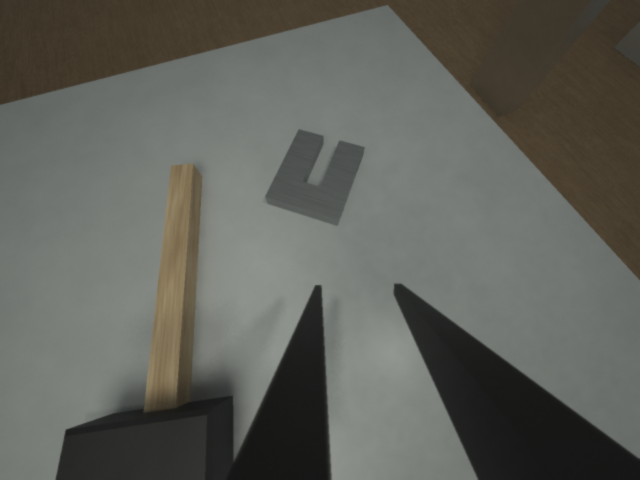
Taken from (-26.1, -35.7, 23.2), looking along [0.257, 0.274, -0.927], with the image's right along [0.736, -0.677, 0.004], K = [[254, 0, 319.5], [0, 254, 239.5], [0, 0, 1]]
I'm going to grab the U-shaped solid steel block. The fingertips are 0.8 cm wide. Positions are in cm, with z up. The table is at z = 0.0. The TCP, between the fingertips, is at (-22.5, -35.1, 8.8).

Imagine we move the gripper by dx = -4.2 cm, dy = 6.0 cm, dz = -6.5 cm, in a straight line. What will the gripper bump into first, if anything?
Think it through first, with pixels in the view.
Path of the gripper's tip: (357, 289) to (258, 285)
Height above the table: 8.8 cm to 2.4 cm
Nothing is in the way.
Answer: Nothing
